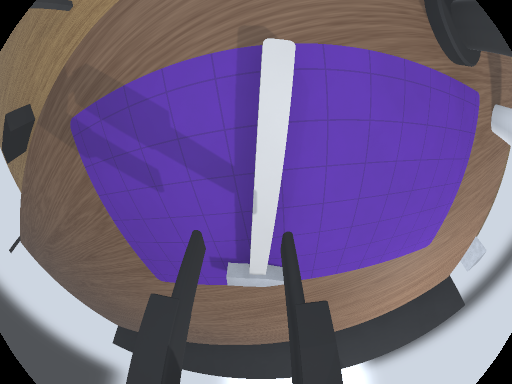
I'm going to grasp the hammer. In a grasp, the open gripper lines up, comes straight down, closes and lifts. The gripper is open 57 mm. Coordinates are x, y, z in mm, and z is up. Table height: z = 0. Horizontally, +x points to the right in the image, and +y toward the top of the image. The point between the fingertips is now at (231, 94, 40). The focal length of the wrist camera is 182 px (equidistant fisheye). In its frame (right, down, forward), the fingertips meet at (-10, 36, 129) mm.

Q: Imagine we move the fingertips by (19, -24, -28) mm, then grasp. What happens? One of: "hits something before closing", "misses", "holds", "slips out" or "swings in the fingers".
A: holds
